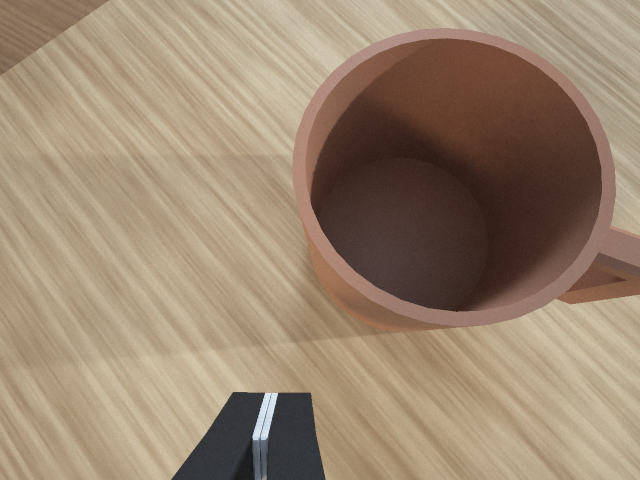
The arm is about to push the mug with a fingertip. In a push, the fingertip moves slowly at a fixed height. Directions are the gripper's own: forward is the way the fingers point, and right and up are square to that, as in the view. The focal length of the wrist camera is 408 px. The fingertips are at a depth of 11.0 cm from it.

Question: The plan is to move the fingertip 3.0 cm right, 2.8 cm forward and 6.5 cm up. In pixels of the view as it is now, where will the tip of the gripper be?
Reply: (376, 166)

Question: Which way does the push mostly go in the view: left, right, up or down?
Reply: up

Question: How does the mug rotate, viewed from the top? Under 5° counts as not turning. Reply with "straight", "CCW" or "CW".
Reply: CW

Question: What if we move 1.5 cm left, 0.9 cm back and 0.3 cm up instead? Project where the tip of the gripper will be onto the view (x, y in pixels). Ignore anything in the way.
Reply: (204, 424)

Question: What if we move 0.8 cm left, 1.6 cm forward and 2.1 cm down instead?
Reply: (255, 443)

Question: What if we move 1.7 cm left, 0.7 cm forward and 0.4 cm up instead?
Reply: (214, 383)

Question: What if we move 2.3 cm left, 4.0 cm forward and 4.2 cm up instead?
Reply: (217, 234)

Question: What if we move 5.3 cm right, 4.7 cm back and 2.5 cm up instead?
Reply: (589, 451)

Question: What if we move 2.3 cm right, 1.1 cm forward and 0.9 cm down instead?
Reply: (355, 416)

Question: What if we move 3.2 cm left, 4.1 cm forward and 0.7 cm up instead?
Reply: (201, 328)
